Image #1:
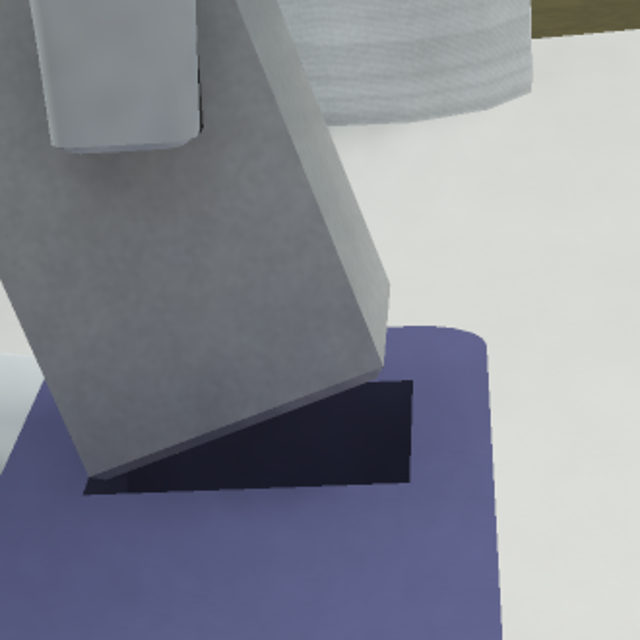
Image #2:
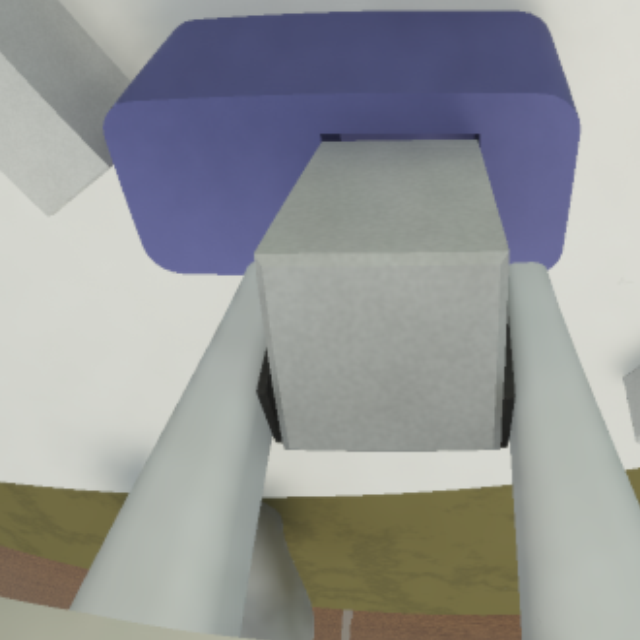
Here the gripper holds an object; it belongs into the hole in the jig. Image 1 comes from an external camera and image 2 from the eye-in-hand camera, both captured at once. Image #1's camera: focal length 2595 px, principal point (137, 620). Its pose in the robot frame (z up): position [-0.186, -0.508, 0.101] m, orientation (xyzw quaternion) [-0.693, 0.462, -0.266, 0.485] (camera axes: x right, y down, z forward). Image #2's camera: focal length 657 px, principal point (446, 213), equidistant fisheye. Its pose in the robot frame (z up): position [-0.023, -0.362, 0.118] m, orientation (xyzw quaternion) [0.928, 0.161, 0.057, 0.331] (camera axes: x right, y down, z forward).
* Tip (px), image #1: (250, 387)
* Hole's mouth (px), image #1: (255, 435)
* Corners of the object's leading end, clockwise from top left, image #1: (138, 395), (383, 301), (376, 378), (106, 479)
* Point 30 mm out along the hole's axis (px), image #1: (230, 57)
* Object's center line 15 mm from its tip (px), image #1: (176, 213)
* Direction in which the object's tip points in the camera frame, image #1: [0.39, 0.87, 0.30]
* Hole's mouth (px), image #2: (402, 197)
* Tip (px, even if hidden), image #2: (401, 211)
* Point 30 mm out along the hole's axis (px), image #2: (391, 338)
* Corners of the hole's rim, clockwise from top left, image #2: (320, 134), (480, 133), (475, 252), (336, 252)
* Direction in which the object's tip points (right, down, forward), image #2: [-0.03, -0.35, 0.94]
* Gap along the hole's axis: 4.0 mm
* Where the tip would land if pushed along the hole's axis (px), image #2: (402, 196)
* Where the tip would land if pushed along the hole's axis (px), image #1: (253, 435)

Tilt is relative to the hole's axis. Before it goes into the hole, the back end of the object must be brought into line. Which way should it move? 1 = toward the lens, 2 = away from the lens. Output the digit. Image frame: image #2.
2
